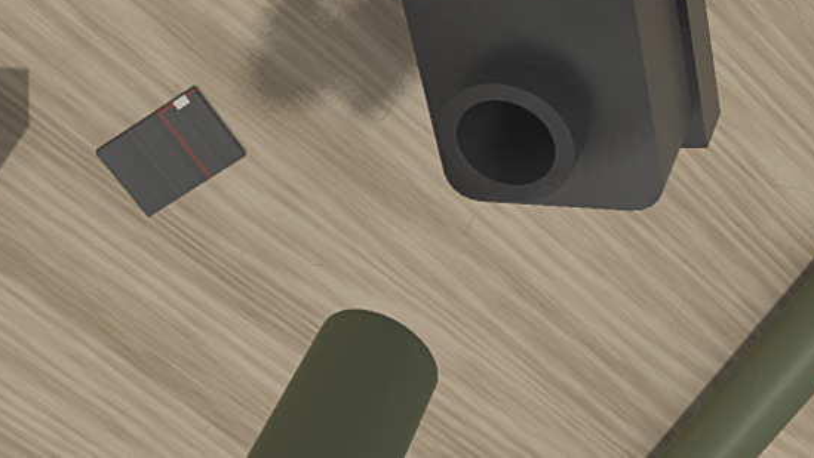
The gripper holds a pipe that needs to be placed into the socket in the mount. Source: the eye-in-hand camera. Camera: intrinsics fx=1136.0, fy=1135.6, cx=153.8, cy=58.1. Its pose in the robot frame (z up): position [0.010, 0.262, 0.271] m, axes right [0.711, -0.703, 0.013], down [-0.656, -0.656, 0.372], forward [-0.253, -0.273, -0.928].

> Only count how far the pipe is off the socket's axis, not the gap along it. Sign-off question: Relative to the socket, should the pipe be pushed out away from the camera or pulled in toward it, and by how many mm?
Out away from the camera, 1 mm
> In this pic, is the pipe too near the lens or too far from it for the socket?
Too near
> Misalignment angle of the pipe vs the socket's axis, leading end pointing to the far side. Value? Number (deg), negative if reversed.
-1
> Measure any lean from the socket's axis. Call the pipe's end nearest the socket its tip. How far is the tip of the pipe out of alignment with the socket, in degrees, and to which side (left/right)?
3 degrees, left
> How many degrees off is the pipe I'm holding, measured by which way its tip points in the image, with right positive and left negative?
-3°
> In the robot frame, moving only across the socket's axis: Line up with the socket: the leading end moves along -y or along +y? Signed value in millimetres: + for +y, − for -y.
0
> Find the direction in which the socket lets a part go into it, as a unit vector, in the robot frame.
[0.51, -0.26, -0.82]
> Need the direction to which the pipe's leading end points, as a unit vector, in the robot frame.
[0.50, -0.21, -0.84]
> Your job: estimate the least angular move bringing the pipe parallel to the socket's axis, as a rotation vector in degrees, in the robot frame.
[-3, -1, -2]
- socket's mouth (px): (504, 143)
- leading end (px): (377, 357)
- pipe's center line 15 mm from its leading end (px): (340, 429)
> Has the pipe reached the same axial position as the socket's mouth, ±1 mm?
no
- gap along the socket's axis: 64 mm
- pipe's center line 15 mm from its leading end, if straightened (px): (335, 425)
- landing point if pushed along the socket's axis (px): (509, 141)
